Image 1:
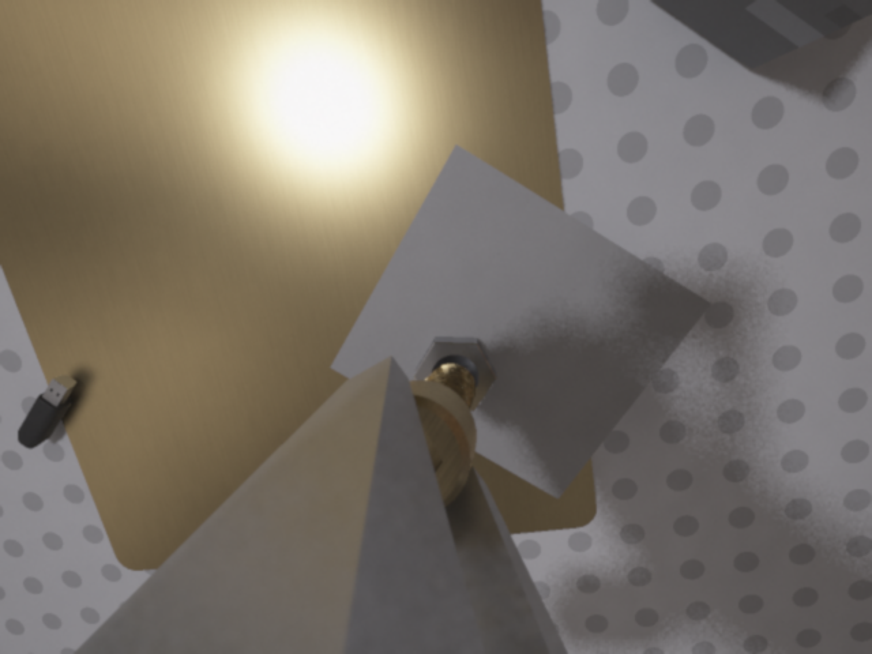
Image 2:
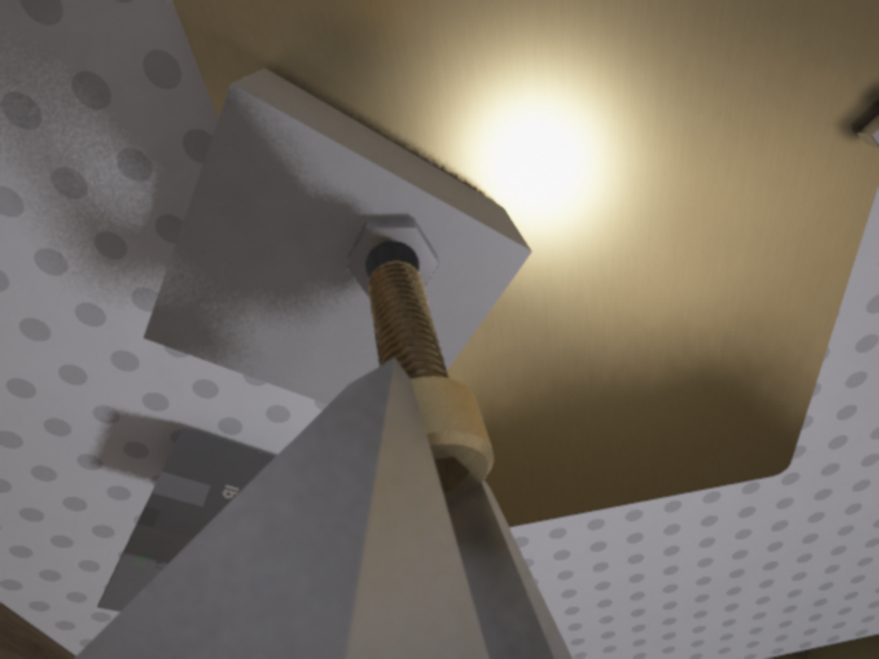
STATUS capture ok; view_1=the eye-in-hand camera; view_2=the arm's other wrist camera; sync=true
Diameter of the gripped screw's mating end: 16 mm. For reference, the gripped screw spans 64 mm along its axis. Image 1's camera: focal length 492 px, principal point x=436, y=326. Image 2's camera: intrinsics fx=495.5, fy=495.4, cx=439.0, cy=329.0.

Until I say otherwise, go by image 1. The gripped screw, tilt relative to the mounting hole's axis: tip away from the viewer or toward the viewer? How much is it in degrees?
9° away

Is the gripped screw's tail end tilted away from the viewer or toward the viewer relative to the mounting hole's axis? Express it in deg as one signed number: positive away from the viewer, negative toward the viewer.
-9

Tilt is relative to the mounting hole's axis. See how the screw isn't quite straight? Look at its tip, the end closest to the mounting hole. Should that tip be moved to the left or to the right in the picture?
Left

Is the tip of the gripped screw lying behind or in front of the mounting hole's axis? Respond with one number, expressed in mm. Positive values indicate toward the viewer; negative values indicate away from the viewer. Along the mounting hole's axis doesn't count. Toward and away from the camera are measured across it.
+0.6

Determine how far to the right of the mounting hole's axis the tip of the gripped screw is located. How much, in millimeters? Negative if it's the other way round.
-0.5

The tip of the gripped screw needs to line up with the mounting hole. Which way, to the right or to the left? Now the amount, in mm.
0.5 mm right
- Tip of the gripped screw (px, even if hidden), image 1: x=452, y=387
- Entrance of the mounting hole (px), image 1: x=454, y=377
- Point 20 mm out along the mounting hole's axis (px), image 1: x=452, y=401
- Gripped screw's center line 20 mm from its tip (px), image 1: x=442, y=402
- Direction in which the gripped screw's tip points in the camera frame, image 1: [0.17, -0.09, 0.98]
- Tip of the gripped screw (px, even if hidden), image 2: x=394, y=283
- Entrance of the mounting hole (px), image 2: x=392, y=266
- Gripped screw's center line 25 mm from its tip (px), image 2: x=406, y=341
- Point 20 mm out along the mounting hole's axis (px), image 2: x=393, y=297
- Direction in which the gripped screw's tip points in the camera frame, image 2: [-0.19, -0.66, 0.73]
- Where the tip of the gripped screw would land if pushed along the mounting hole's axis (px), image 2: x=394, y=267
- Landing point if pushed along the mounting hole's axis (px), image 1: x=453, y=375

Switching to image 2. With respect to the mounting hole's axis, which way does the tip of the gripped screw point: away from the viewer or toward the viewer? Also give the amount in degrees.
9° toward

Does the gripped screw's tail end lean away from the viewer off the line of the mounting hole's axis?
Yes
